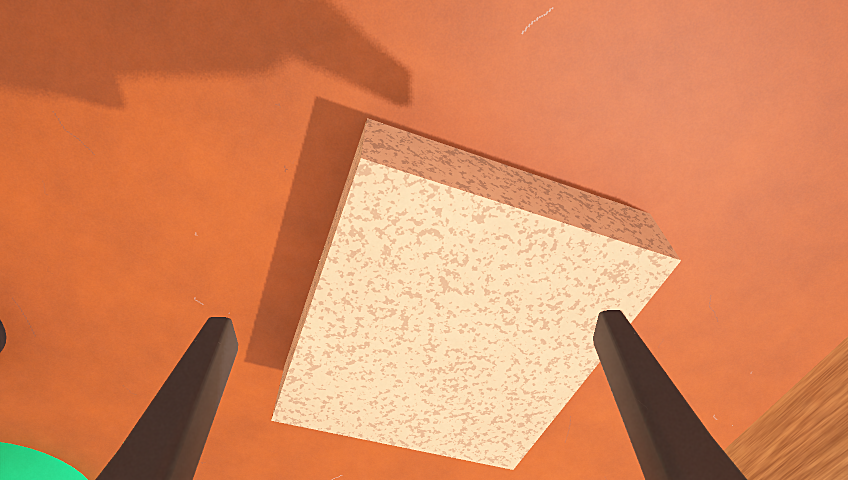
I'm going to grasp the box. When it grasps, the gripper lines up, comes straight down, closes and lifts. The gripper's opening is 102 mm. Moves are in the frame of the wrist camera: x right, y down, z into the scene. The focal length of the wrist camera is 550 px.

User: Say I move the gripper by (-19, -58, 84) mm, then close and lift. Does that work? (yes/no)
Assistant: no

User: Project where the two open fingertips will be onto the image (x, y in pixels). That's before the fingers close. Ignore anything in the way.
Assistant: (258, 165) and (492, 162)

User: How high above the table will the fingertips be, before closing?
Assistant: 7 mm

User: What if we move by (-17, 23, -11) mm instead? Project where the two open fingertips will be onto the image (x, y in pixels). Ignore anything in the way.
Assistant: (157, 427) and (545, 419)

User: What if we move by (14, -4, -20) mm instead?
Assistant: (265, 331) and (679, 324)

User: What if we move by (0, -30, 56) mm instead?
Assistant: (285, 229) and (550, 226)

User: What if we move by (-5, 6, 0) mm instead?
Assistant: (217, 353) and (578, 347)

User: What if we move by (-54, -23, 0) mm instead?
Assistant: (44, 251) and (406, 246)

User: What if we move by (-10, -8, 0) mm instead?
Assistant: (200, 304) and (561, 298)

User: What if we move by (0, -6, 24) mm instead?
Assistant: (260, 301) and (572, 295)

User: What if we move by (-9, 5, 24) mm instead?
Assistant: (233, 334) and (546, 329)
